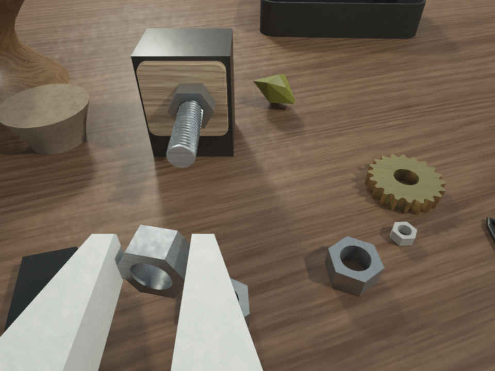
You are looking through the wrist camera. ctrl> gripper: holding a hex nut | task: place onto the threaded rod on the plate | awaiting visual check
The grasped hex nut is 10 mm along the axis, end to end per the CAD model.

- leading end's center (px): [164, 248]
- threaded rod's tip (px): [180, 157]
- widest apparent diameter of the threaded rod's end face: 29 px
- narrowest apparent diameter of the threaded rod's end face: 22 px
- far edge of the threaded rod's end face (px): [178, 167]
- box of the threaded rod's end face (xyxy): [166, 145, 195, 168]
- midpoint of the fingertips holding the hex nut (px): [158, 247]
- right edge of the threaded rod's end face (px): [194, 160]
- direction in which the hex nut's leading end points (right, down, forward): [0.20, -0.66, 0.72]
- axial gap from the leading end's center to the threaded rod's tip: 47 mm
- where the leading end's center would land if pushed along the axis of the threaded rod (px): [185, 151]
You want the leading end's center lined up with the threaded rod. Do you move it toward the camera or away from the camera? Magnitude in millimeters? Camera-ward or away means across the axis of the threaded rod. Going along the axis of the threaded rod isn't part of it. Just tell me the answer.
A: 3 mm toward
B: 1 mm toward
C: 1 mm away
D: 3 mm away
D
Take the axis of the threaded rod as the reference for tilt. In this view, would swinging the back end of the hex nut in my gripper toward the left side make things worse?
Yes
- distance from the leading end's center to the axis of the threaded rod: 4 mm
